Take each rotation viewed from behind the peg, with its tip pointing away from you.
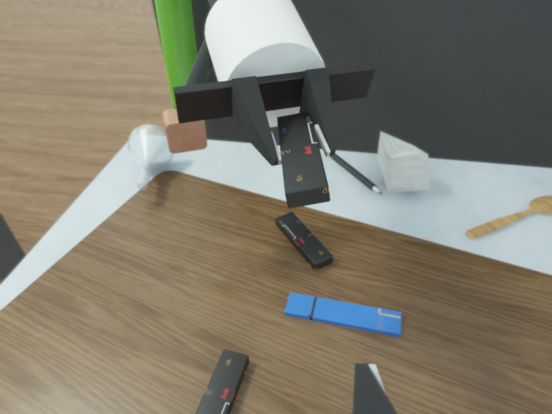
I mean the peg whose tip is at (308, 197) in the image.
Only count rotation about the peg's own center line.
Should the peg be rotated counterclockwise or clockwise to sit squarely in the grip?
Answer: Counterclockwise

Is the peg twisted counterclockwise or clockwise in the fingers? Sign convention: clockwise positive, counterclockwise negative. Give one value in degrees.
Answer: 10
